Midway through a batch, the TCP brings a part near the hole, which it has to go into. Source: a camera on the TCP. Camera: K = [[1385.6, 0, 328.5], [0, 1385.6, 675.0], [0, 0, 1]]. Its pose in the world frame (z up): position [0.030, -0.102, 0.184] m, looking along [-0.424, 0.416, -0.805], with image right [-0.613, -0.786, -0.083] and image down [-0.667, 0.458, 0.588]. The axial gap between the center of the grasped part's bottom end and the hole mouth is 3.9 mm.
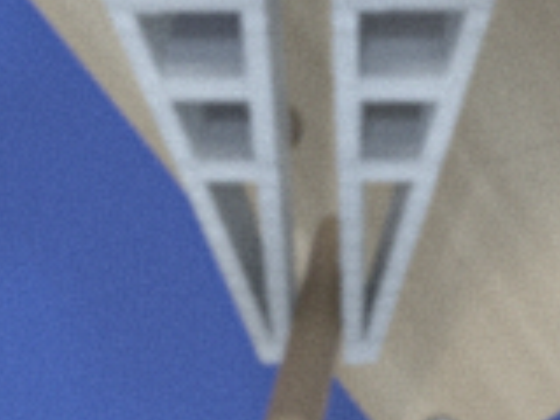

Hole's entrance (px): (278, 127)
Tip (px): (338, 235)
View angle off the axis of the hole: 16.0 degrees
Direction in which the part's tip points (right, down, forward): [0.11, -0.66, 0.74]
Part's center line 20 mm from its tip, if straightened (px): (322, 304)
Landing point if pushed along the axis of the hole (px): (341, 223)
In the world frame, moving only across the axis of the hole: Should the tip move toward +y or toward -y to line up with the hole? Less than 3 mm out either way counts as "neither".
neither
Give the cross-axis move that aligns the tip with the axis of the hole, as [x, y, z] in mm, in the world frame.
[12.1, -0.8, 0.0]
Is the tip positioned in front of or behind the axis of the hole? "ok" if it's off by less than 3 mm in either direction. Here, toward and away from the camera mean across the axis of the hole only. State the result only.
Behind
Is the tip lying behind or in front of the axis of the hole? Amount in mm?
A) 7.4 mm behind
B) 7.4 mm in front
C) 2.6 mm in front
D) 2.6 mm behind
A
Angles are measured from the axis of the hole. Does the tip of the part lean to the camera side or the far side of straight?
It leans to the camera side, by 5.7°.
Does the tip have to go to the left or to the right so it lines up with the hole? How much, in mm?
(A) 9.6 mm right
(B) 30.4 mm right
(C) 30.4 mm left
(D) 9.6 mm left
D
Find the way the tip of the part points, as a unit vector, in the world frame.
[0.06, -0.08, -1.00]
